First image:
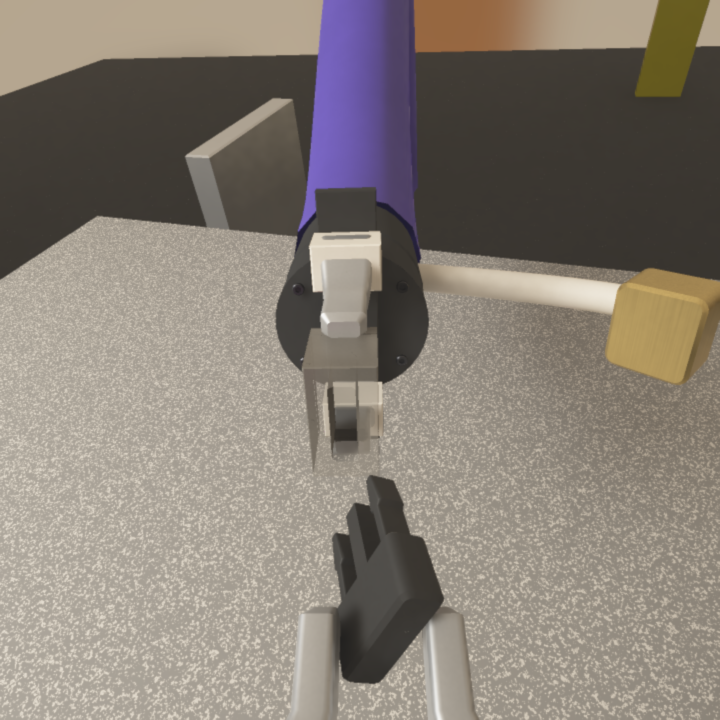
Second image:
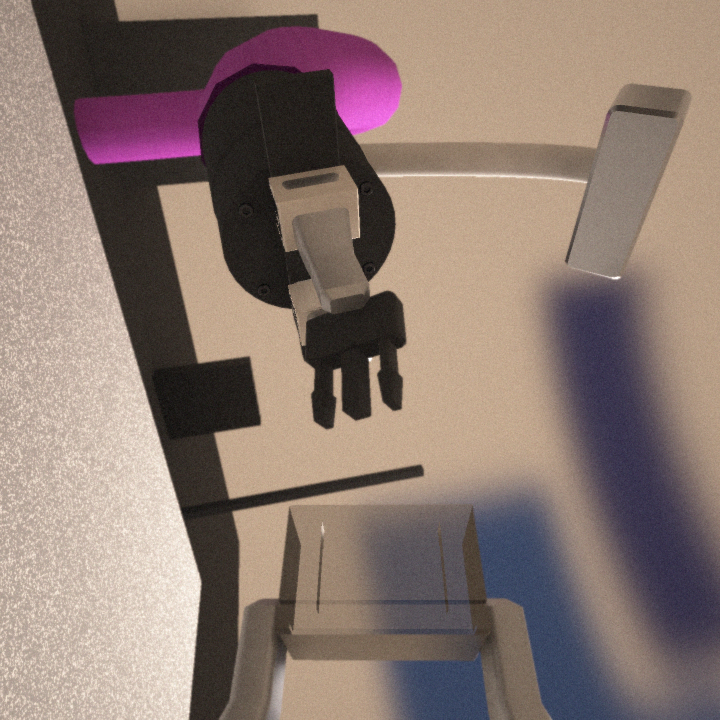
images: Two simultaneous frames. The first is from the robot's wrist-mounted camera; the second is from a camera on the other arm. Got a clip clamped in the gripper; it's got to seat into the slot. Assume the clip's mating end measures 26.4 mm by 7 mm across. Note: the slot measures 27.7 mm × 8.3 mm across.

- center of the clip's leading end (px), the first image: (362, 510)
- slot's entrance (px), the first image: (343, 425)
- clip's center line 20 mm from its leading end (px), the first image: (377, 578)
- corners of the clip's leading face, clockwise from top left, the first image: (369, 474), (394, 480), (355, 543), (331, 538)
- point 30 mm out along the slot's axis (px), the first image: (337, 498)
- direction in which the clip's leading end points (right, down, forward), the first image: [-0.17, -0.51, 0.84]
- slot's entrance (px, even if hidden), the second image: (380, 525)
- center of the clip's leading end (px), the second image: (357, 415)
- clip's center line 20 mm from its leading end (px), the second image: (354, 352)
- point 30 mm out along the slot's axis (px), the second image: (378, 422)
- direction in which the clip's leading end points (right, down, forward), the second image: [0.03, 0.84, -0.54]
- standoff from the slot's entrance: 28.3 mm
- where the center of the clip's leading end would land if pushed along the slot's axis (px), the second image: (355, 513)
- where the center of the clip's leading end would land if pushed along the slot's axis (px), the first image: (363, 440)

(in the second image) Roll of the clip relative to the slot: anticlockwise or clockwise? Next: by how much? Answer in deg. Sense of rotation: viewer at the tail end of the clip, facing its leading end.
27 degrees clockwise

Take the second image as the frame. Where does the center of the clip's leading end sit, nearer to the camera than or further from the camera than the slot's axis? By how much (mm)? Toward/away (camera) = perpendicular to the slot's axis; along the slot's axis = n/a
5.8 mm nearer

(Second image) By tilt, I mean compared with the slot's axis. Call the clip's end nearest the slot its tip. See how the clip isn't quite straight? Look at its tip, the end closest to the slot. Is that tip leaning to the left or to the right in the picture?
Right

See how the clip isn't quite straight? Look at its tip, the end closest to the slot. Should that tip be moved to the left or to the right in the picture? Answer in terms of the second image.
Left

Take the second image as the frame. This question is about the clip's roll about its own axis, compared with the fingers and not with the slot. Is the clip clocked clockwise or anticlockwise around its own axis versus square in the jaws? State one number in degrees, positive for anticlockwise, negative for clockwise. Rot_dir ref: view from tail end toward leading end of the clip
-27

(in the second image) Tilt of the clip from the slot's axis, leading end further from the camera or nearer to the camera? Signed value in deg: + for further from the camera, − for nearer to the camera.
+11

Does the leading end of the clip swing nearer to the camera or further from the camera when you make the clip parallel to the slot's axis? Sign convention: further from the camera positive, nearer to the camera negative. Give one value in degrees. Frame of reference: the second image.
-11

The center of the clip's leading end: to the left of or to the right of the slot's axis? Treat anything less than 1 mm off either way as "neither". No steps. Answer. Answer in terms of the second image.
left

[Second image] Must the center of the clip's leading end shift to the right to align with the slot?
yes

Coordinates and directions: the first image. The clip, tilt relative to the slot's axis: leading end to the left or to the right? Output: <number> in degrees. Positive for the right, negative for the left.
-11

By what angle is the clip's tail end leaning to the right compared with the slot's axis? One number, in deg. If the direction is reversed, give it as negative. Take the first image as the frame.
+11

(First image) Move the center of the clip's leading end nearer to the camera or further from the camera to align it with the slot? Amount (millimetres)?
5.4 mm nearer

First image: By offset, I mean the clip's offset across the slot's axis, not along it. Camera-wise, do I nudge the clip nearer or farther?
nearer

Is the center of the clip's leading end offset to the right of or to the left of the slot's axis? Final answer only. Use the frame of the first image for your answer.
right

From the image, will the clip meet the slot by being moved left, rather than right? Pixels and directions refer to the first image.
Yes
